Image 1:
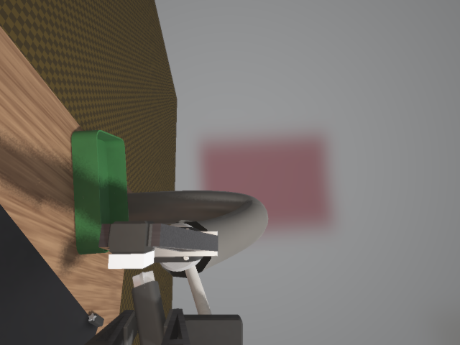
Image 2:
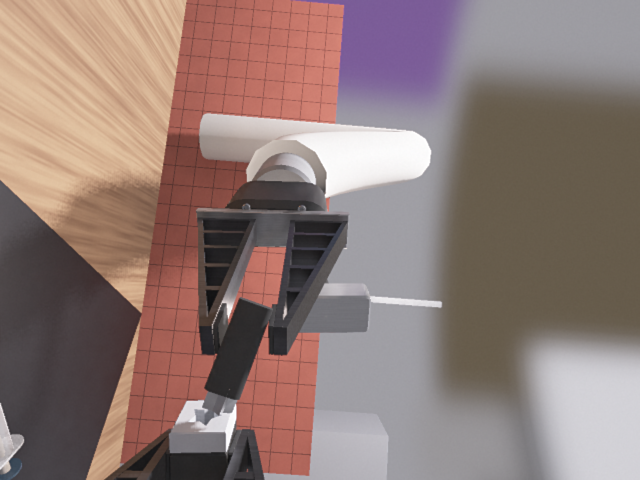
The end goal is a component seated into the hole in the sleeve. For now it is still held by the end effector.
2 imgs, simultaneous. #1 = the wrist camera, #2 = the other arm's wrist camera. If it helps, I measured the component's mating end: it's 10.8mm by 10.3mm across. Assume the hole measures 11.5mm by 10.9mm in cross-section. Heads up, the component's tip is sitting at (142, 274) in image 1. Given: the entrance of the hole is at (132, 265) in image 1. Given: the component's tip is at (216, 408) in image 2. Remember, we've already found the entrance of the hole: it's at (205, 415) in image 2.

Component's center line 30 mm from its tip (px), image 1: (153, 334)
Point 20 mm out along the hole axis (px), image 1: (129, 305)
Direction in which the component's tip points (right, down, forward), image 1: [-0.34, -0.82, 0.47]
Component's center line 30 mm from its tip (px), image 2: (248, 323)
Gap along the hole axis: 5 mm
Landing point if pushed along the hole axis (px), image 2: (216, 422)
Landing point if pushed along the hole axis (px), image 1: (143, 264)

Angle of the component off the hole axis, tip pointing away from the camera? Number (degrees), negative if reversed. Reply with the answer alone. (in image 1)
23

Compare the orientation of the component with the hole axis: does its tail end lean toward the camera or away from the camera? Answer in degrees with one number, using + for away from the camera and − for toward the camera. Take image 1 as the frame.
-23

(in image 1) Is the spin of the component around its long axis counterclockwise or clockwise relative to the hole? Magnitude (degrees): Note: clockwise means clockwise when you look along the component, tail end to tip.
Counterclockwise, 2°

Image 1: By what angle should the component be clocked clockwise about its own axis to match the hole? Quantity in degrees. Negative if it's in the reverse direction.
2

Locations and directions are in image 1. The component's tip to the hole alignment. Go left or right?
Left

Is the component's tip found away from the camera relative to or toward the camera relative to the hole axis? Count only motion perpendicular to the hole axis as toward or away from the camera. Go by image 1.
Away

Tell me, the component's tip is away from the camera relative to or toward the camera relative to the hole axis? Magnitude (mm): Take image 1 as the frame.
Away, 2 mm

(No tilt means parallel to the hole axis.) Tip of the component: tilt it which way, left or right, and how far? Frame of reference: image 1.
13° to the right

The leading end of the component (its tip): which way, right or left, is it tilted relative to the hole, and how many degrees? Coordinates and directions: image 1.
Left, 13°
